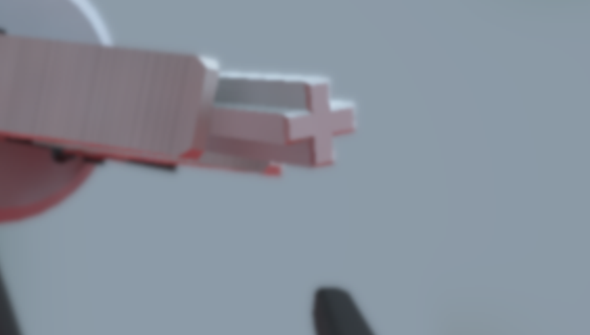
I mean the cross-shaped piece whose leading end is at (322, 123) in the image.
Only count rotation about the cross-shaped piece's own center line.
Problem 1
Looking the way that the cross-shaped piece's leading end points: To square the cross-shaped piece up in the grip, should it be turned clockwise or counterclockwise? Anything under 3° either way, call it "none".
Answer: counterclockwise
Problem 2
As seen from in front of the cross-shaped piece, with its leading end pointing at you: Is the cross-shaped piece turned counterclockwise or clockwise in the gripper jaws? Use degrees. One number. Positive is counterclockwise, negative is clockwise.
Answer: 19
